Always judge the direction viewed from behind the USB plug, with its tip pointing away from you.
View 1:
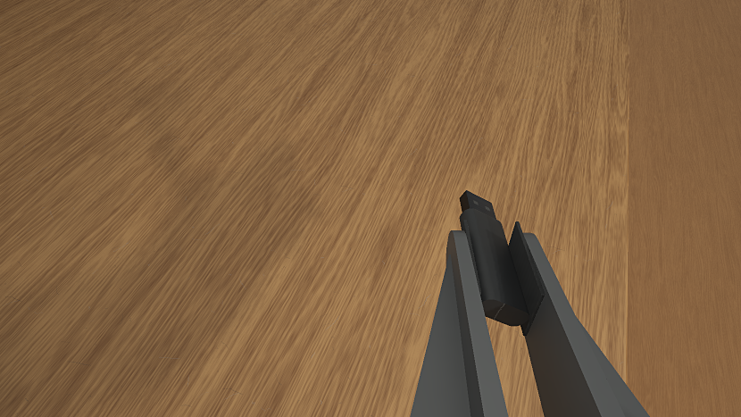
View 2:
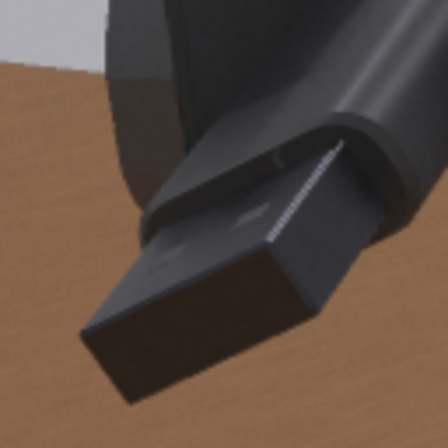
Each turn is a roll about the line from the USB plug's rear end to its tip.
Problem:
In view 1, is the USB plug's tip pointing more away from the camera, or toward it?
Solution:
away
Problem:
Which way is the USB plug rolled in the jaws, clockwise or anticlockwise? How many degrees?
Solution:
28° clockwise
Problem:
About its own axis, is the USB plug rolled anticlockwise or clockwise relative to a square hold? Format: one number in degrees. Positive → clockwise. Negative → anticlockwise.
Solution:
28
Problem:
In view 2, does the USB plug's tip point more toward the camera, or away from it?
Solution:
toward
